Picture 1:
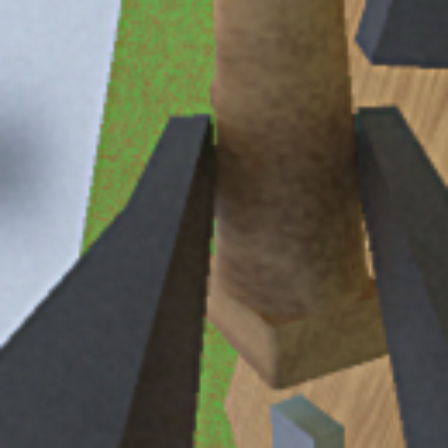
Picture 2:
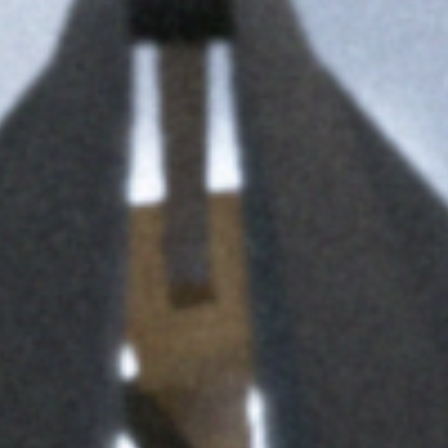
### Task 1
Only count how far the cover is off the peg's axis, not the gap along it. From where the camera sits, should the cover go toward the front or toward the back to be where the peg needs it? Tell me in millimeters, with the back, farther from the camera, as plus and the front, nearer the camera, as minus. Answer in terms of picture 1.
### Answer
-1.9 mm
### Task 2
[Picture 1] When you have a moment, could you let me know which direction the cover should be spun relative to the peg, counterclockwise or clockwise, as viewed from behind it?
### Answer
Counterclockwise
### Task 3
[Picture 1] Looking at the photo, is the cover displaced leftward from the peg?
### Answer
Yes
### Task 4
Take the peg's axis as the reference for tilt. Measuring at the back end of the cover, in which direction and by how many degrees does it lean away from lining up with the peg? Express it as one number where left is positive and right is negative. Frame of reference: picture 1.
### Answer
+2°
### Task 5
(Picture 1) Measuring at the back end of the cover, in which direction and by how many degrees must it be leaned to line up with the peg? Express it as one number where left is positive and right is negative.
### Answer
-2°
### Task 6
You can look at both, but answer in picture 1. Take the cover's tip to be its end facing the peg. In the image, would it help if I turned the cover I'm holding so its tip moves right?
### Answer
No
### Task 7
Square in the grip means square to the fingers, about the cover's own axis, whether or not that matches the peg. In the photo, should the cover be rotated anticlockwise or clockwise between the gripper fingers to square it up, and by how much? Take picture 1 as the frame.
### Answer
It should be rotated 26° clockwise between the fingers.
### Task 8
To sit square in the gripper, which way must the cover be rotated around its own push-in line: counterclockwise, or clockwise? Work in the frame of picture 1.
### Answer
It must be rotated clockwise, by 26 degrees.
